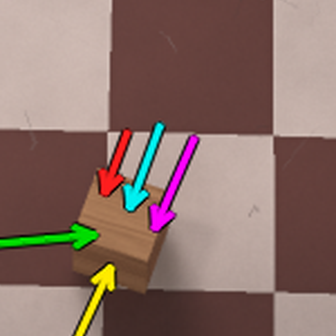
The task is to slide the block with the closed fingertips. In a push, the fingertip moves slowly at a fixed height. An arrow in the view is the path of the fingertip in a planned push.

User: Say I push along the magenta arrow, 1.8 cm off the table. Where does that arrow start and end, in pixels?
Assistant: From (194, 138) to (155, 227)

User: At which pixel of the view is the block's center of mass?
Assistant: (121, 232)

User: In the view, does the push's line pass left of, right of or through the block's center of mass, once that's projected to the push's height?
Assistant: Right of it

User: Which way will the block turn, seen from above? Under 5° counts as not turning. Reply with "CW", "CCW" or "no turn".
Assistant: CW
